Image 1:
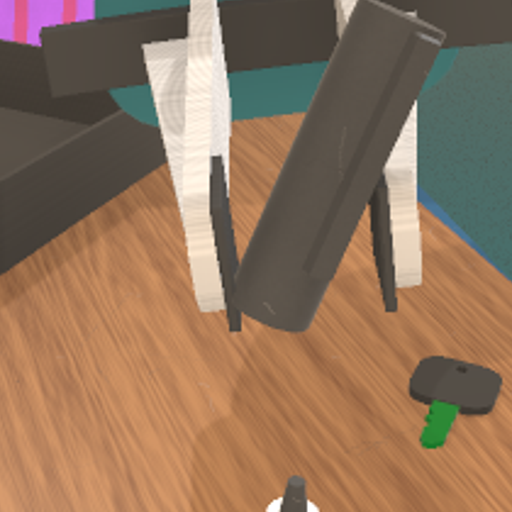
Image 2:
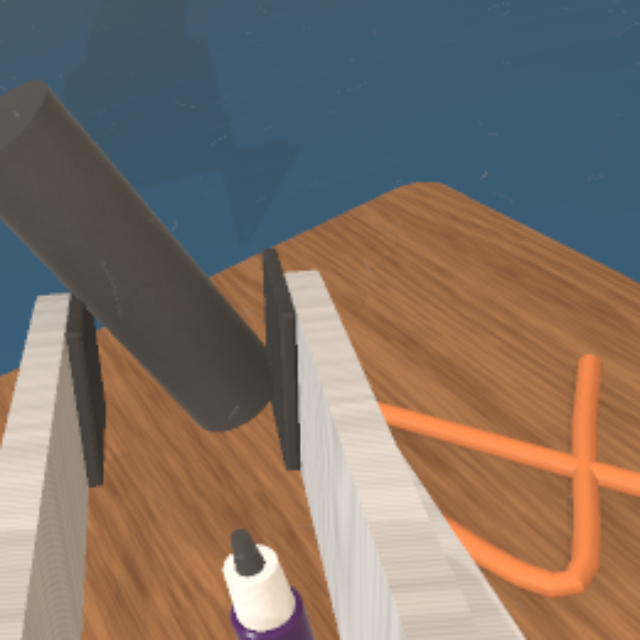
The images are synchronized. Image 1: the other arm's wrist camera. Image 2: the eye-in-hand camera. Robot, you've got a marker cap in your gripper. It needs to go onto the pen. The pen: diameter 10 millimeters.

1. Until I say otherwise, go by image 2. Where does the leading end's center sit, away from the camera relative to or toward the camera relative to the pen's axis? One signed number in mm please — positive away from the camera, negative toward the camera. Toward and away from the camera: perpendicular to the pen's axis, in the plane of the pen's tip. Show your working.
Image 2: leading end at (236, 391), pen at (239, 535)
Image 1: leading end at (268, 310), pen at (296, 480)
Let g be the gap along the axis, d the offset away from image 2's camera, and s the offset to the right in image 2
s ≈ 6.6 mm
In image 2 it looks 18.6 mm out along the axis: 0.74 g + 0.68 d - 0.02 s = 18.6
In image 1 it looks 26.2 mm out along the axis: 0.81 g - 0.56 d - 0.14 s = 26.2
Solving: g = 30.0 mm, d = -5.1 mm
Final answer: -5.1

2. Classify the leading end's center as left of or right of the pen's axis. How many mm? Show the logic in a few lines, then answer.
Leading end at (236, 391), pen at (239, 535)
Gap along the axis ≈ 29.9 mm
Pushed straight on, it lands at (287, 543)
Its miss has a component of 42.4 px right
Scale that way ≈ 6.44 px/mm
Offset = 42.4 / 6.44 = 6.6 mm
Final answer: right, 6.6 mm

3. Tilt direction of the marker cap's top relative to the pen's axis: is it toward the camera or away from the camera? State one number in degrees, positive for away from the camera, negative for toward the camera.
-4

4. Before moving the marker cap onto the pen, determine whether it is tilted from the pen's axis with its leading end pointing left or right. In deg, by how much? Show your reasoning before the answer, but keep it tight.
Leading end at (236, 391)
30 mm back along its center line: (108, 248)
If it were straight, that would be at (174, 203)
The difference has a component of 77.0 px left
At about 8.07 px/mm, that's 77.0 / 8.07 = 9.5 mm
Its top leans asin(9.5 / 30) = 18° that way, so its leading end points right
Final answer: right, 18 degrees
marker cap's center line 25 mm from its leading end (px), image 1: (331, 169)
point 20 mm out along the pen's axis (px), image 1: (307, 380)
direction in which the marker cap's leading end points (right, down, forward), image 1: [-0.42, 0.85, 0.33]
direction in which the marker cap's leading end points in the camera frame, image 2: [0.59, 0.61, 0.53]
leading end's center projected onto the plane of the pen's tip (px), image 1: (254, 465)

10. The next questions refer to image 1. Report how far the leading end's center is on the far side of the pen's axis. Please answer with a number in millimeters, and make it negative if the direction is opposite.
3.4

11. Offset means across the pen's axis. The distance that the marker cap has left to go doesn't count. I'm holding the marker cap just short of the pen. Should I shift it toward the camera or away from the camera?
I should shift it toward the camera.
